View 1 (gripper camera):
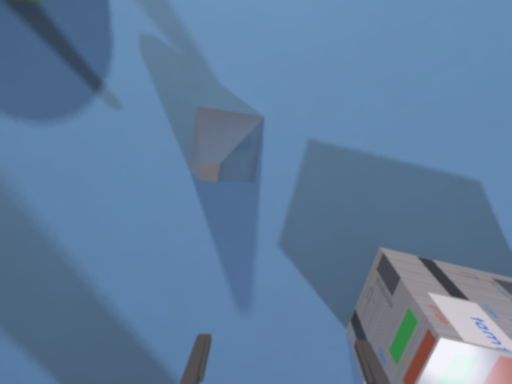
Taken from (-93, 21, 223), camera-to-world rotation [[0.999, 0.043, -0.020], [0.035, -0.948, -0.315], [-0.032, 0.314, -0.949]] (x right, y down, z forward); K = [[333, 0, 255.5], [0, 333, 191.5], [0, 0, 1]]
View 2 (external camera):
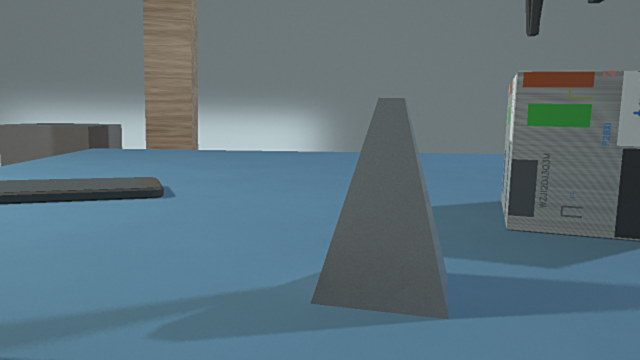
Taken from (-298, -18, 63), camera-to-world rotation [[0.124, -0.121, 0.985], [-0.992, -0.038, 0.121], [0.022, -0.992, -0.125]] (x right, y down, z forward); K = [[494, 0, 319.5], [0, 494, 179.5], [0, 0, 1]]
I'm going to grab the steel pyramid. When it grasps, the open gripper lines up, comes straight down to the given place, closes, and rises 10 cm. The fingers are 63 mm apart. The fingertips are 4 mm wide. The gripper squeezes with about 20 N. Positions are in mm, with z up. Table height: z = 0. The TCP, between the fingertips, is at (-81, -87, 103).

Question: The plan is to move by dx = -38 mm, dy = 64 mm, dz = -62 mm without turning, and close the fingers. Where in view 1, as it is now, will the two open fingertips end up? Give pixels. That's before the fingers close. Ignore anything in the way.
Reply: (161, 160) and (273, 163)

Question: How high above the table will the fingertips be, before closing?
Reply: 42 mm

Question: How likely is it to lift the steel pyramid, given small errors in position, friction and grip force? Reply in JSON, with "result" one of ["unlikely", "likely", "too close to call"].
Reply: {"result": "likely"}
